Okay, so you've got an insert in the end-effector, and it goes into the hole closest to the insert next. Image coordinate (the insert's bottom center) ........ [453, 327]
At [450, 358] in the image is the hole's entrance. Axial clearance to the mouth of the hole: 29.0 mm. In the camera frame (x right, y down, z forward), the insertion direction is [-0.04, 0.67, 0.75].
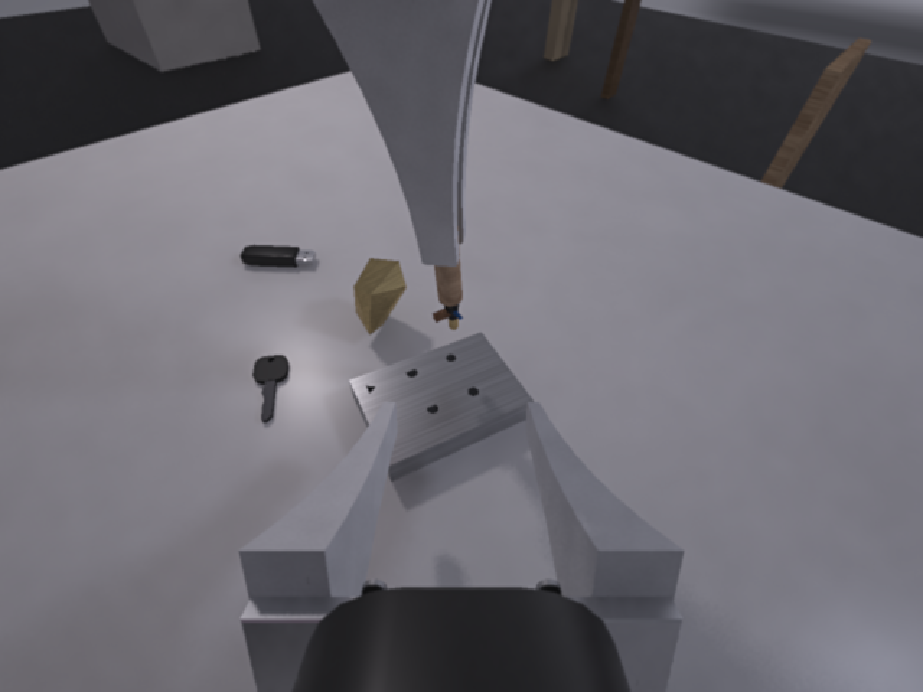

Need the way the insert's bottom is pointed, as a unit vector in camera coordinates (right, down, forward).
[0.06, 0.67, 0.74]
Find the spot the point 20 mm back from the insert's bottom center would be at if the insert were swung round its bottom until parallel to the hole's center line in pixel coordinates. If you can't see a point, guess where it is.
[454, 298]
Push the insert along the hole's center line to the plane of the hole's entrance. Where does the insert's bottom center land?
[452, 363]
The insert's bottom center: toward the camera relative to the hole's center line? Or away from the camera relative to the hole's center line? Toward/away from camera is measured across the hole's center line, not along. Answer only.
Toward
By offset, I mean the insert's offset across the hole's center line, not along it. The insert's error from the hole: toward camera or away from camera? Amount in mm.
Toward camera, 3.9 mm.
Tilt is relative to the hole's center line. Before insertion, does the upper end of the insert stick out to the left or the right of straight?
left
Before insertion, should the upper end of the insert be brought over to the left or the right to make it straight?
right
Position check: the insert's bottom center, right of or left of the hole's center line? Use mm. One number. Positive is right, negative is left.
1.1
